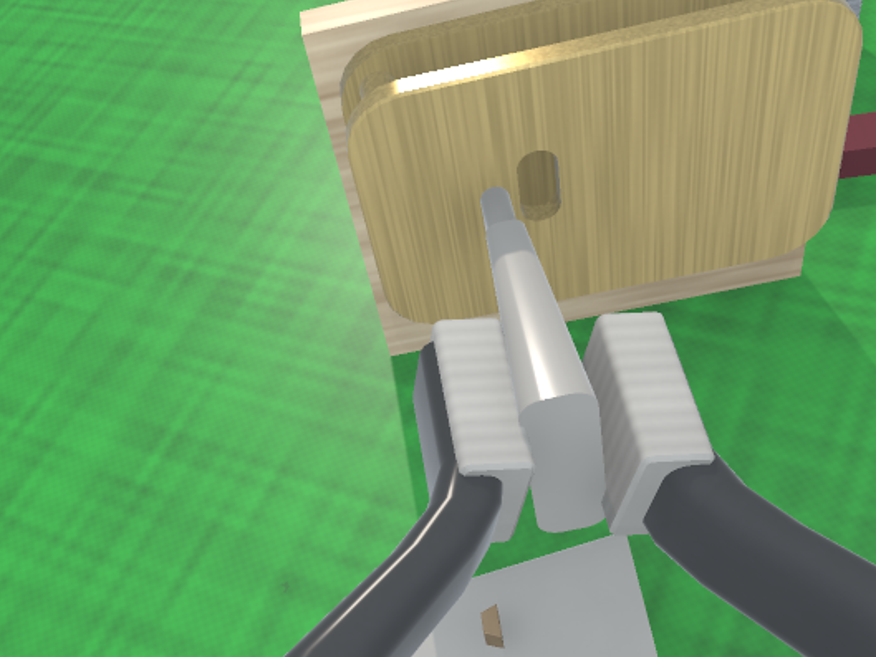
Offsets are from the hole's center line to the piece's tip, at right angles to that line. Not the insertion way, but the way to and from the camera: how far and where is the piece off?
2.7 mm too far from the camera

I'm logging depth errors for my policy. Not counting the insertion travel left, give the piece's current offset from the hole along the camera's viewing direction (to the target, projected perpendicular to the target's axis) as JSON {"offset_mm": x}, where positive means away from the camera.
{"offset_mm": 2.7}

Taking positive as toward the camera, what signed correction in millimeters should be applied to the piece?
+2.7 mm

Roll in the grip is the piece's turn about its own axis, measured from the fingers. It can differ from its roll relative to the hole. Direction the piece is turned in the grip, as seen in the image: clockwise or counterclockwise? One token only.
counterclockwise

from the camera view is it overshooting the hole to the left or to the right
to the left

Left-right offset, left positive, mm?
6.4 mm

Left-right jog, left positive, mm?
-6.4 mm
